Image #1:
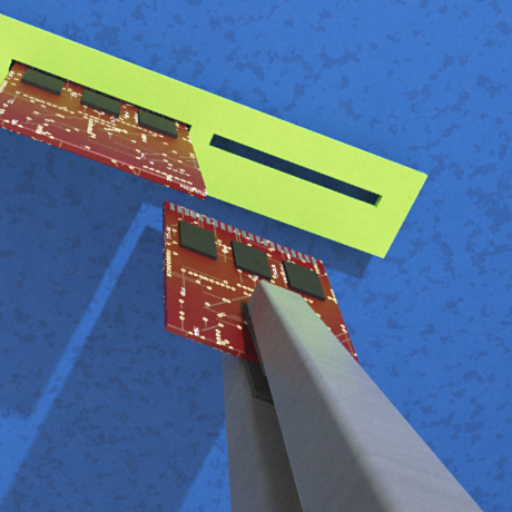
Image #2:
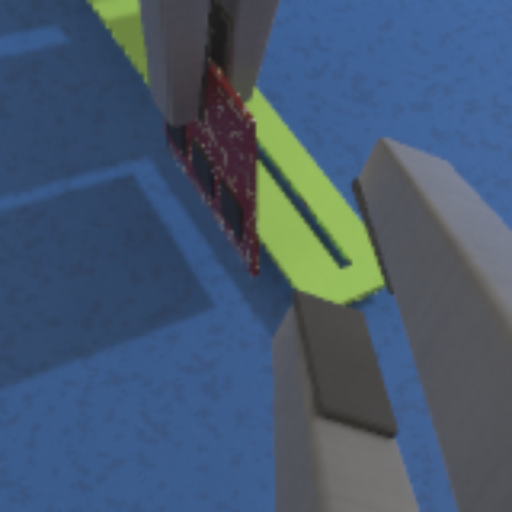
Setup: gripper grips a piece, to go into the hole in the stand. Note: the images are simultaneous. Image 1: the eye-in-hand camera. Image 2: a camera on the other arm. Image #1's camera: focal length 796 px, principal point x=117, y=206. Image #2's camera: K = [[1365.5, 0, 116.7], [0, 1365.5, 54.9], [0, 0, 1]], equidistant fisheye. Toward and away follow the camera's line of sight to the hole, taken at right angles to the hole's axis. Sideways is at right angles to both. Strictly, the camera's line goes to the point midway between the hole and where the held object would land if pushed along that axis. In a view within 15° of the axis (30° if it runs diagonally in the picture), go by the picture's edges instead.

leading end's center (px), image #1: x=242, y=233
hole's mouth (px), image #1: x=296, y=171
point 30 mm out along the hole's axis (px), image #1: x=325, y=213
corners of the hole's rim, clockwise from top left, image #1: x=213, y=133, x=382, y=195, x=376, y=208, x=208, y=146
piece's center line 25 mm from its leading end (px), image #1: x=253, y=284
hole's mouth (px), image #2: x=295, y=198
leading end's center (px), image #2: x=211, y=208
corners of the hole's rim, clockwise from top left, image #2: x=240, y=136, x=253, y=132, x=353, y=264, x=340, y=269
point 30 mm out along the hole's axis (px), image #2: x=309, y=112
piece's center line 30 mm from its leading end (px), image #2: x=206, y=127
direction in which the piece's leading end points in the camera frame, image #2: [0.09, 0.68, 0.72]
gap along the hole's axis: 0.2 mm
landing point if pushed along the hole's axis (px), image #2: x=211, y=209
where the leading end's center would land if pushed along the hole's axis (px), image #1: x=242, y=232

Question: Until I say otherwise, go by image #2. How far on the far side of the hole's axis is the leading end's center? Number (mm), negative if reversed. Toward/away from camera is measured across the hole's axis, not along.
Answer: -7.0

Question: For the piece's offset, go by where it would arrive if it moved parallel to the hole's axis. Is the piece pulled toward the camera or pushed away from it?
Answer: pulled

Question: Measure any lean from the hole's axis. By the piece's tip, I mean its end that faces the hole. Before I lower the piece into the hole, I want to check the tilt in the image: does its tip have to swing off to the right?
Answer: No

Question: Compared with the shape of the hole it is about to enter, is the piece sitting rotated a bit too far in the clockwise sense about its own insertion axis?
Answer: Yes

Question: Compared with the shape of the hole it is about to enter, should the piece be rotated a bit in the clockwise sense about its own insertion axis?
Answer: No

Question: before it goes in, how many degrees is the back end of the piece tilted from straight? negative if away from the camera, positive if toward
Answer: +4°

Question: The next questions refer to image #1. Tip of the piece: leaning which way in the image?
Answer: Right

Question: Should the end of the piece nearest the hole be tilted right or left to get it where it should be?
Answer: left
